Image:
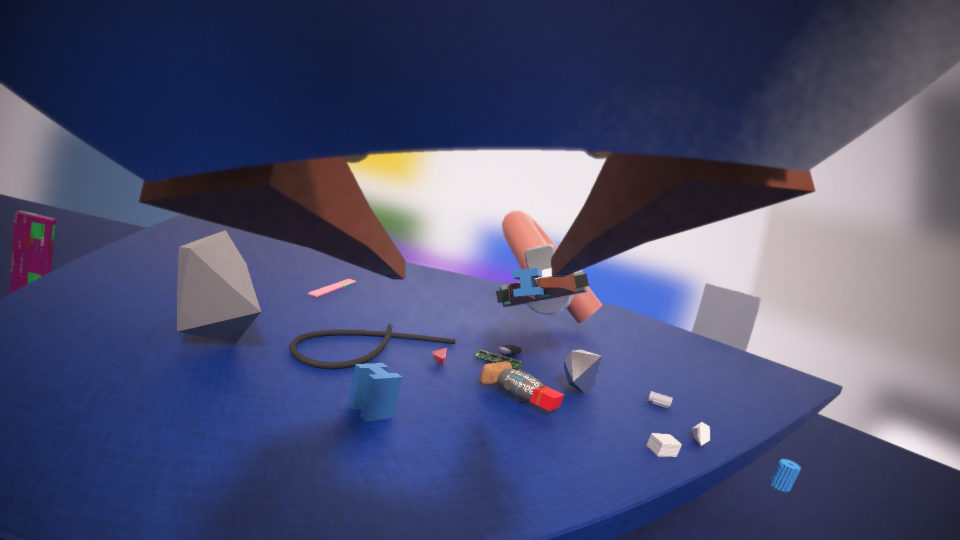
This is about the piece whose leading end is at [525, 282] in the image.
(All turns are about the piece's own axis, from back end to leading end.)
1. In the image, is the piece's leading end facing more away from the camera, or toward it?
Toward
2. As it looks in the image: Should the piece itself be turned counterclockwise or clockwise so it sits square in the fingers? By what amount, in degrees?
6° counterclockwise
